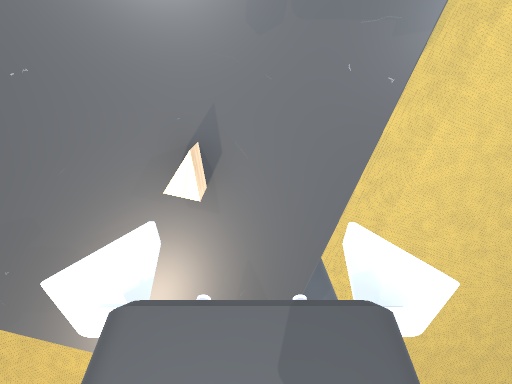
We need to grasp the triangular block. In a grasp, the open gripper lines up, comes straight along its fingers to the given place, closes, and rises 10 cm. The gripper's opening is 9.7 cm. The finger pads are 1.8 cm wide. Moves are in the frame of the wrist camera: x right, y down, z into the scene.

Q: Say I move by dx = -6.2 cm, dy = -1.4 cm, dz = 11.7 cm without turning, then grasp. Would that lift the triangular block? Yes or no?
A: No

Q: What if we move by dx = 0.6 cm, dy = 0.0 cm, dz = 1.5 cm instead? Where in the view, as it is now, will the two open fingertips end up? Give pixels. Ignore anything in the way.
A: [177, 229] and [348, 229]

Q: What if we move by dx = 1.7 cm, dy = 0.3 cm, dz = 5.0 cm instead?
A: [207, 226] and [348, 226]
